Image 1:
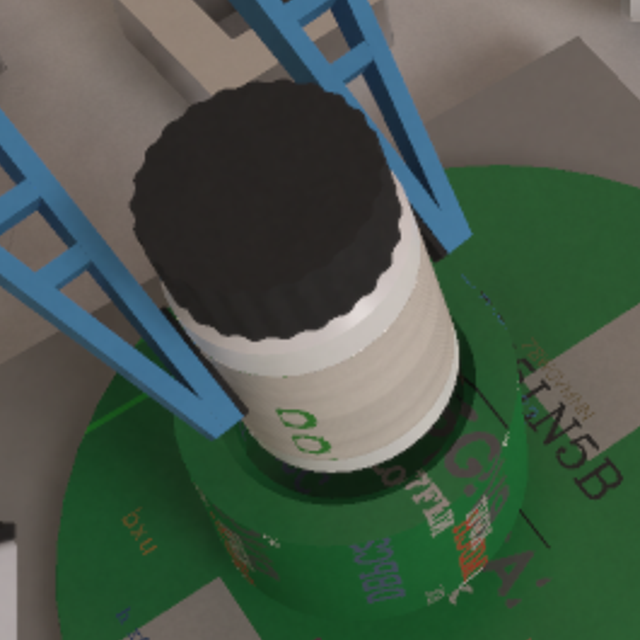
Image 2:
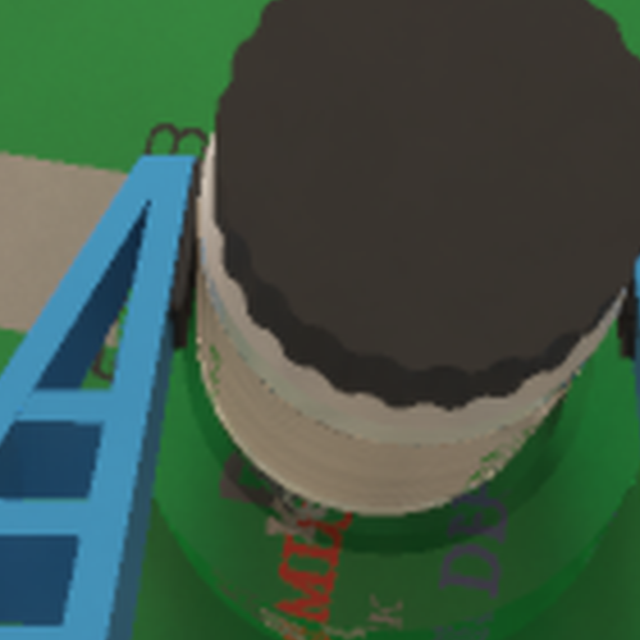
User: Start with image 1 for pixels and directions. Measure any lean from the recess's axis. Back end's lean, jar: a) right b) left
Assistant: b
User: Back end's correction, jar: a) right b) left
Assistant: a
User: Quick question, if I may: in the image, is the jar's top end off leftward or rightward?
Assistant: It is off 5° leftward.
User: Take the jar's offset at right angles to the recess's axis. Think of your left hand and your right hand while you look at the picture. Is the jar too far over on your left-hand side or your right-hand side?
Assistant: It's too far over on the right-hand side.
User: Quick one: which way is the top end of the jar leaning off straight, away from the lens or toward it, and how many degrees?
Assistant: Toward the lens, 2°
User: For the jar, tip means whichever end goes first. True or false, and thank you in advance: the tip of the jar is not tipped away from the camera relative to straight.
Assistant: False
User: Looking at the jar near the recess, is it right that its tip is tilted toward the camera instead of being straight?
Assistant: No
